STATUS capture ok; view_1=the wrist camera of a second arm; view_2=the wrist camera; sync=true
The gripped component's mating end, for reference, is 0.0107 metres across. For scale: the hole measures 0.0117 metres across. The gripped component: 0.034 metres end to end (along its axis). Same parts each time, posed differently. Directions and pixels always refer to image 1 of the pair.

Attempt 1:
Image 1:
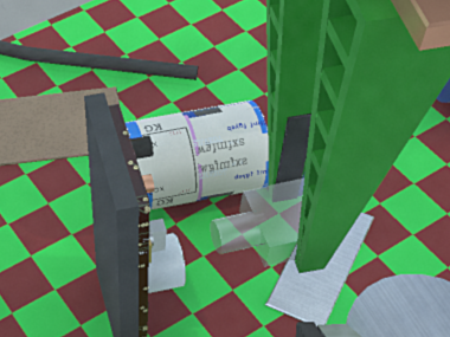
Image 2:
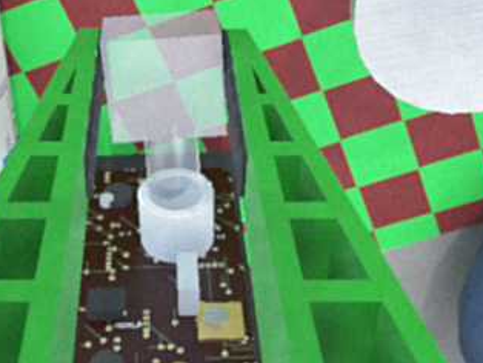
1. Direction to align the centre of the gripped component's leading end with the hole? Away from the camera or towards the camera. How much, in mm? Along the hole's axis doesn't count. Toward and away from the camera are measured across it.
Away, 6.4 mm
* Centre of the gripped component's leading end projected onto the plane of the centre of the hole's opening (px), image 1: (179, 244)

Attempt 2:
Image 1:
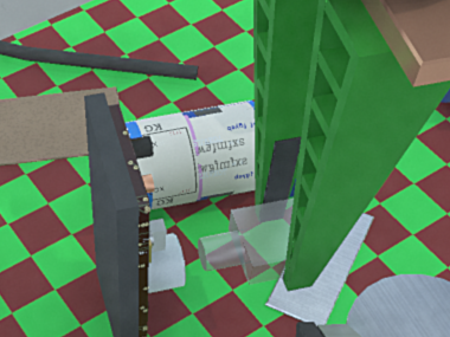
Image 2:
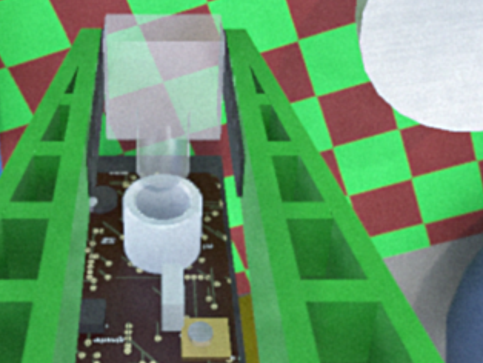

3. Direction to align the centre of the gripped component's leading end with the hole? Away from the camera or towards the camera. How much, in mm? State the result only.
0.0 mm
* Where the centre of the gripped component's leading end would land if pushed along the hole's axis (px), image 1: (178, 259)
